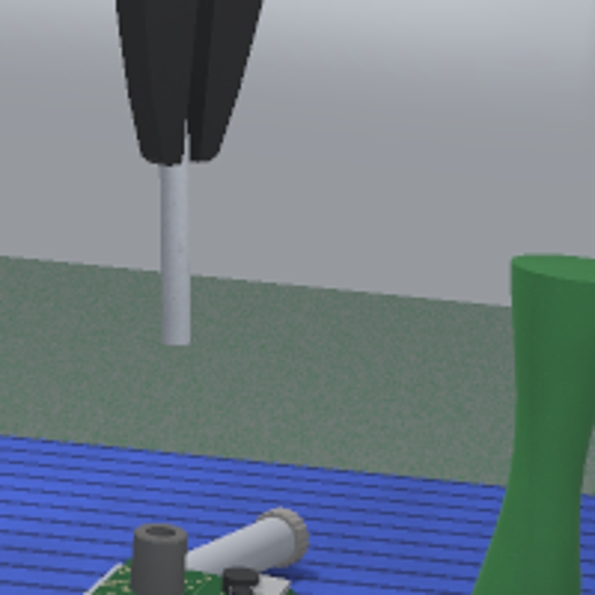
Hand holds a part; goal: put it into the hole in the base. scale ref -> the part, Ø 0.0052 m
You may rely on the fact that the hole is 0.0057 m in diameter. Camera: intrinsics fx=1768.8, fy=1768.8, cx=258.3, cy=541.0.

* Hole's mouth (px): (161, 531)
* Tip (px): (176, 342)
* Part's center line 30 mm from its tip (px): (174, 178)
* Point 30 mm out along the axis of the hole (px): (172, 381)
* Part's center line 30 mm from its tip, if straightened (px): (188, 180)
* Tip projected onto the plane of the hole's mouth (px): (162, 533)
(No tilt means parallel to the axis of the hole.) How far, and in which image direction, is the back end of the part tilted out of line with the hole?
5° to the left
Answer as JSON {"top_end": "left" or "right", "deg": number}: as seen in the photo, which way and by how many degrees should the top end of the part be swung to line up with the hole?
{"top_end": "right", "deg": 5}
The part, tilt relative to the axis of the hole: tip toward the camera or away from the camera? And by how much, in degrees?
Toward, 4°
